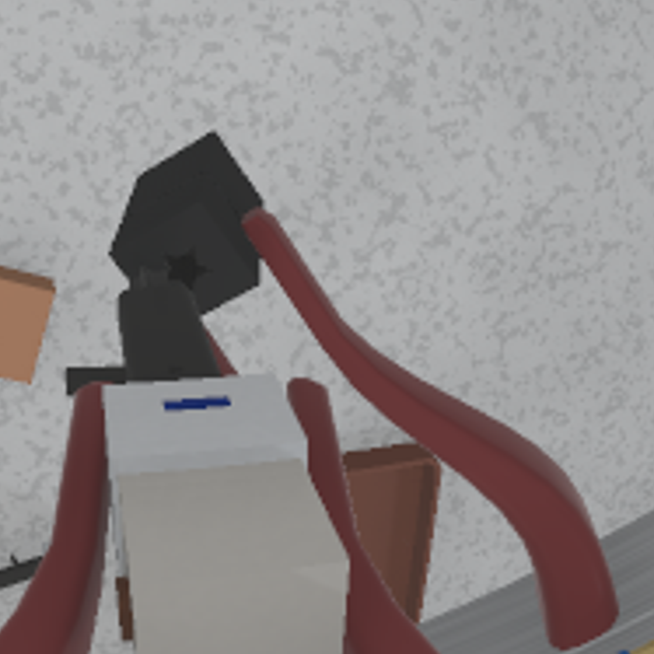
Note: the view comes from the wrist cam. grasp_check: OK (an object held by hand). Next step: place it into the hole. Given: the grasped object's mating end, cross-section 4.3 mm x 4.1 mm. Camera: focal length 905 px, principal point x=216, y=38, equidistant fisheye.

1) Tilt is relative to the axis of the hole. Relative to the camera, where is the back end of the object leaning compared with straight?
Toward the camera

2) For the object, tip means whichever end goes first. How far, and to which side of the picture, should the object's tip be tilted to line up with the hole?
11° to the right

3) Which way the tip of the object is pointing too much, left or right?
It points too much to the left.

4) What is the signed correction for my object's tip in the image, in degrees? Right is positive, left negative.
11°

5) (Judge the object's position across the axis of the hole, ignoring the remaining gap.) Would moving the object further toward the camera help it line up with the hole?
Yes

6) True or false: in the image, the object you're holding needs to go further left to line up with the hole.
False
